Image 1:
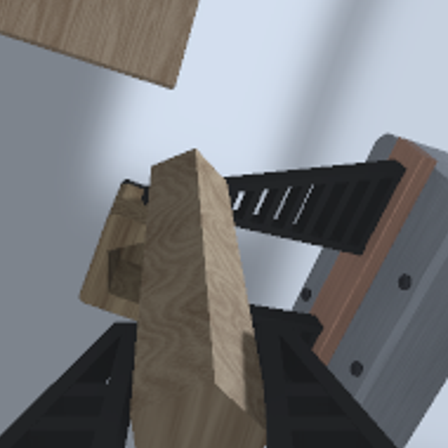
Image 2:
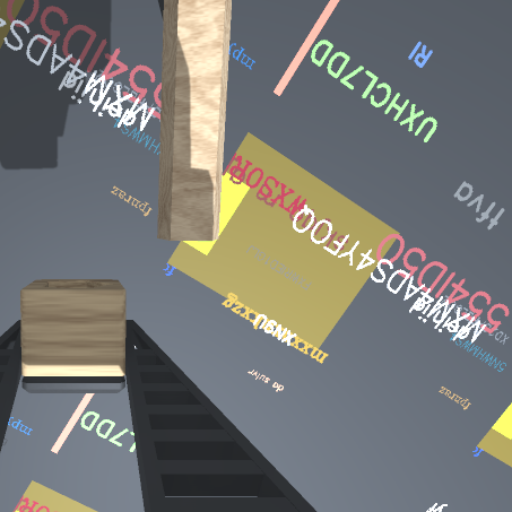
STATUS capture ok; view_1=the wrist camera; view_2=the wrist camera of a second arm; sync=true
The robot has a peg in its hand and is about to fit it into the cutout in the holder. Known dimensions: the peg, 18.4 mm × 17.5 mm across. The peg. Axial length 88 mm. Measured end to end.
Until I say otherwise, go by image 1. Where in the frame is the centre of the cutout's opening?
(140, 275)

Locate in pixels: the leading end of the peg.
(186, 185)

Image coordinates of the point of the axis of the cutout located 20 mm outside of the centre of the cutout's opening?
(131, 312)

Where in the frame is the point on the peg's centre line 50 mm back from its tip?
(190, 292)

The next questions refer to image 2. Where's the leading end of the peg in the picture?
(188, 239)

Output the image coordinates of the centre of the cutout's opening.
(75, 283)

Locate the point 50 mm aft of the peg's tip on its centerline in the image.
(195, 59)

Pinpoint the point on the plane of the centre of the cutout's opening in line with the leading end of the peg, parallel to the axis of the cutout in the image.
(187, 284)

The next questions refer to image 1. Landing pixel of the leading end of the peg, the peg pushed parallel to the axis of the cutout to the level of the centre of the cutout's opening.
(189, 166)

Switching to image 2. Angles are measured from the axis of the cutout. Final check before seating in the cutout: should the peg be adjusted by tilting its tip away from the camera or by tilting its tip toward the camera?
It should be adjusted by tilting its tip 4° toward the camera.

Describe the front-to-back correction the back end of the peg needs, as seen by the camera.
Leaning away from the camera

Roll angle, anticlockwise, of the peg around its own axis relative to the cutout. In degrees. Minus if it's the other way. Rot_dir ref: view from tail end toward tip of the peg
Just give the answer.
8
